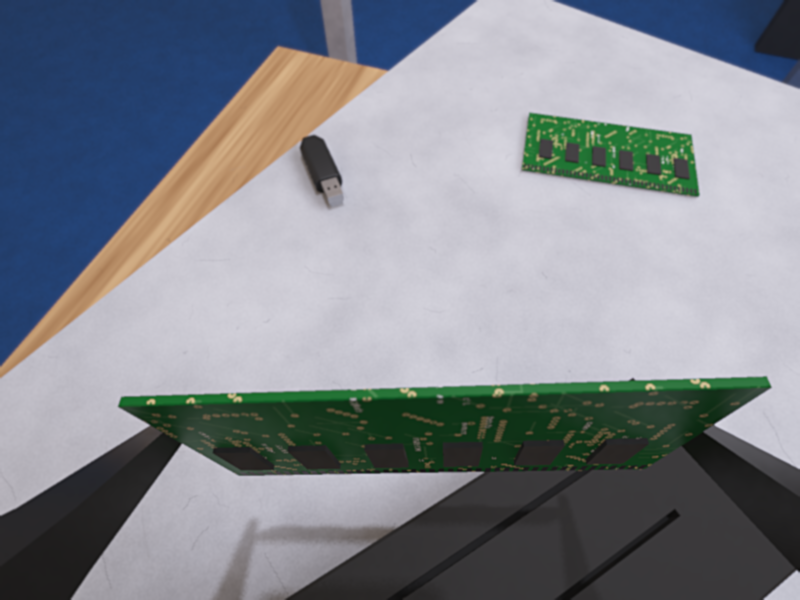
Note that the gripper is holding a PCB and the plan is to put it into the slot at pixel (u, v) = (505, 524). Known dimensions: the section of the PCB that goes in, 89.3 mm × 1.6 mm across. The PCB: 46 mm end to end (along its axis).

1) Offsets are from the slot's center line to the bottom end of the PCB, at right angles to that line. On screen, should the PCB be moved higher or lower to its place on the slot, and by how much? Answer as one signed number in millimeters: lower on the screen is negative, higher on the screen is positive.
-8.2 mm
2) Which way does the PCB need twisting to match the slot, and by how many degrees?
Counterclockwise, 30°
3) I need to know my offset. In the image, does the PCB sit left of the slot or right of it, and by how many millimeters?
Left of it, 21.9 mm
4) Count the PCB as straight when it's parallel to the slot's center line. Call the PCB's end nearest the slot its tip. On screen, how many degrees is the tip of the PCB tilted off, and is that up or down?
3°, down
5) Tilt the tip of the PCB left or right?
Left
